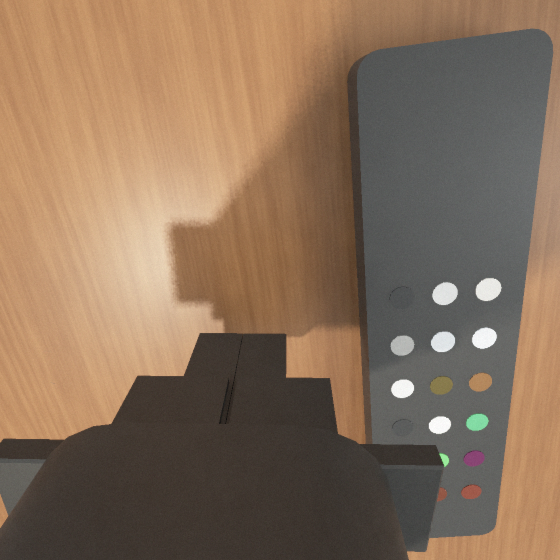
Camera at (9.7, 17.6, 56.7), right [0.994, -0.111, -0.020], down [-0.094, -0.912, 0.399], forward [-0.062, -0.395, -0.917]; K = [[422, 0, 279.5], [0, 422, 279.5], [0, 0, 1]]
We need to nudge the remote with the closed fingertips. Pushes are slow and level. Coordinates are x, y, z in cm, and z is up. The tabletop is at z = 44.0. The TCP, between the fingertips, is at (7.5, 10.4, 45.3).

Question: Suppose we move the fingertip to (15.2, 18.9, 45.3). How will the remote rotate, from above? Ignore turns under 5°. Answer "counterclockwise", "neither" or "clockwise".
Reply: clockwise
